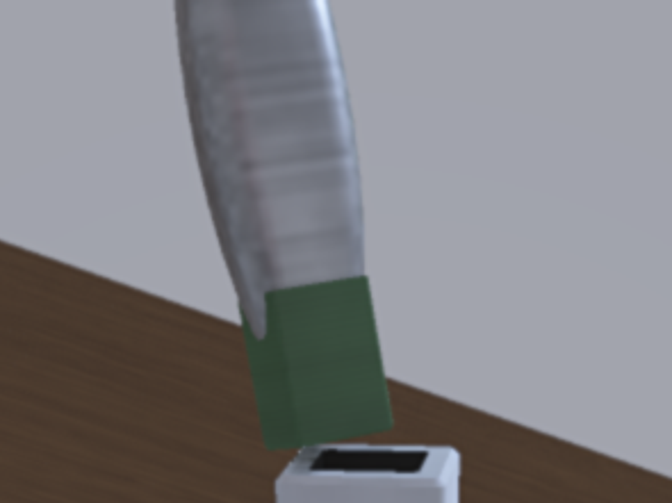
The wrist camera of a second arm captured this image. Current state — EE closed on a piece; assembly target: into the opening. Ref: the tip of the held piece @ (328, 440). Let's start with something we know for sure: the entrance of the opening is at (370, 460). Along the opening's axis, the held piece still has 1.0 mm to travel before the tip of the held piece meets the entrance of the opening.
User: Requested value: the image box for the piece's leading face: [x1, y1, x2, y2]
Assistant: [263, 429, 396, 451]
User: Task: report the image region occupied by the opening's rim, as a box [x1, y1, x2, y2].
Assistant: [306, 448, 430, 473]
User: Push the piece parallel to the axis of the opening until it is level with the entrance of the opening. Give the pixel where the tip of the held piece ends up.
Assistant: (329, 457)
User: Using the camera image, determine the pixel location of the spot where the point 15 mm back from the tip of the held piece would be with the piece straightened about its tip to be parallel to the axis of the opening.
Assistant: (325, 161)
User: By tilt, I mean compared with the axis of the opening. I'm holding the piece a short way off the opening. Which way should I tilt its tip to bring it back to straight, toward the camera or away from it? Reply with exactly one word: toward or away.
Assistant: away
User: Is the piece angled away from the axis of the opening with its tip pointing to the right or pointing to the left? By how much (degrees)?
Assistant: Right, 10°
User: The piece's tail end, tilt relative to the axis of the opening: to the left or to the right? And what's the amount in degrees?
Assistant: Left, 10°
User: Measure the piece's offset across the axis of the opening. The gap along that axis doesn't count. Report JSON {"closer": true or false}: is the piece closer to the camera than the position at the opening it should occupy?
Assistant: {"closer": false}
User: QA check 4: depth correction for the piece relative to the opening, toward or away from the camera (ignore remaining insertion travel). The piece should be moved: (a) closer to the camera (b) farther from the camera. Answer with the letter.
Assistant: a
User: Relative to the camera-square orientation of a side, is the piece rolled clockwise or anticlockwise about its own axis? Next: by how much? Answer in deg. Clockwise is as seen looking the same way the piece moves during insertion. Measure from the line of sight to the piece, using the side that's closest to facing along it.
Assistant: Anticlockwise, 21°
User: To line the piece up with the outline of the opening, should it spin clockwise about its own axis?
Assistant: Yes
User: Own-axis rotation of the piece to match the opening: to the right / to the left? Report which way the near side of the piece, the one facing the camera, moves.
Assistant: Left
